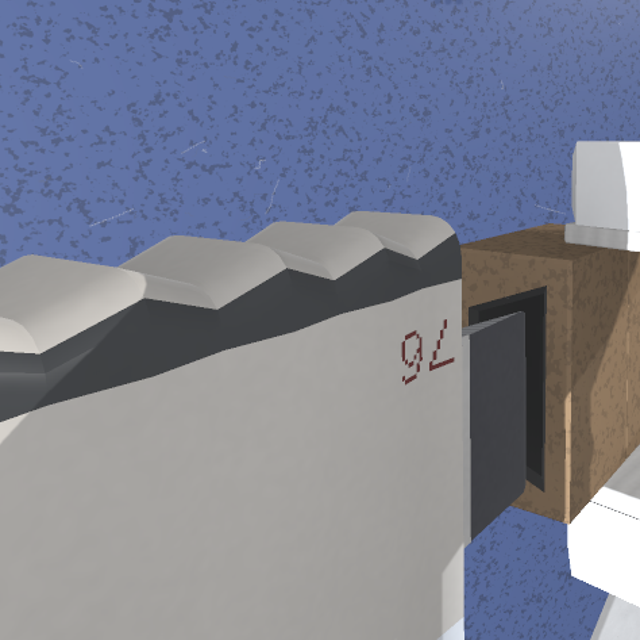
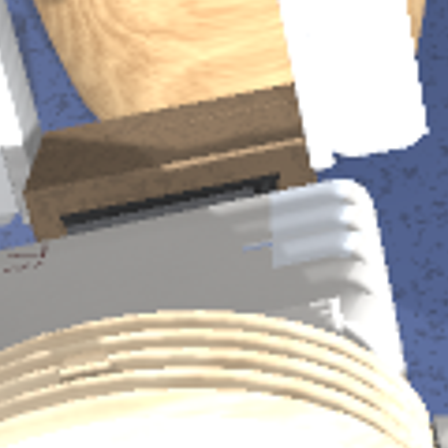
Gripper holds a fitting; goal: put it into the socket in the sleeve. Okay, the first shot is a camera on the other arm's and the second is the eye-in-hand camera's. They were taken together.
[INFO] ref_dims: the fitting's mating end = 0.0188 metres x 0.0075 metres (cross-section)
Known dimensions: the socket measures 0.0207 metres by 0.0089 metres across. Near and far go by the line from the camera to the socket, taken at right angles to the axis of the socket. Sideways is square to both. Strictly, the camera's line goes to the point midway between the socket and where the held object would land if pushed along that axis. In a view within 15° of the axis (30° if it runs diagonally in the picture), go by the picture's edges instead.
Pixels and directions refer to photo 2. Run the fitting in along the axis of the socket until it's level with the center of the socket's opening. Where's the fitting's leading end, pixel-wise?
(171, 227)
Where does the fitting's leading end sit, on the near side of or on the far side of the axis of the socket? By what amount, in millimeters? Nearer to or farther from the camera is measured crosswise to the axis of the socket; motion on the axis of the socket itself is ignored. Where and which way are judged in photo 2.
Near side, 1.5 mm
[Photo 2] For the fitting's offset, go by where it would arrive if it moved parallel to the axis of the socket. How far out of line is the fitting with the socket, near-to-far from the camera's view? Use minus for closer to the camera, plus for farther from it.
-1.5 mm
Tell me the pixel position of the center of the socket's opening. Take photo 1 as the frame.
(505, 380)
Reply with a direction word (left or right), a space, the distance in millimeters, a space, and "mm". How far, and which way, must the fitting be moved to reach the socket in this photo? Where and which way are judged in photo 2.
right 1.0 mm
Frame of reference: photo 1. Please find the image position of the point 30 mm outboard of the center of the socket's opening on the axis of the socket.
(265, 526)
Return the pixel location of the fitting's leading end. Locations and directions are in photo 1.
(497, 392)
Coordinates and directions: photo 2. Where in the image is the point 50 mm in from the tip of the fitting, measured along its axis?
(146, 443)
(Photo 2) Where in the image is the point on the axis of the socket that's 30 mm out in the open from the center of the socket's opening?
(169, 349)
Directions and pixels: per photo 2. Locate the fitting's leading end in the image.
(169, 240)
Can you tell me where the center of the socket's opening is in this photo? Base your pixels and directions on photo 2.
(179, 242)
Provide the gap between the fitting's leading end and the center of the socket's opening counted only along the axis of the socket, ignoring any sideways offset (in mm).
4.2 mm
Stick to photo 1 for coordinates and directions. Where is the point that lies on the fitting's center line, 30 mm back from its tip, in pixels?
(224, 563)
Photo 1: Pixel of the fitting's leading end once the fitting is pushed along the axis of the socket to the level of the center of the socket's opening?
(518, 379)
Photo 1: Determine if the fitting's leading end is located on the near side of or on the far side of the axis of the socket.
Near side
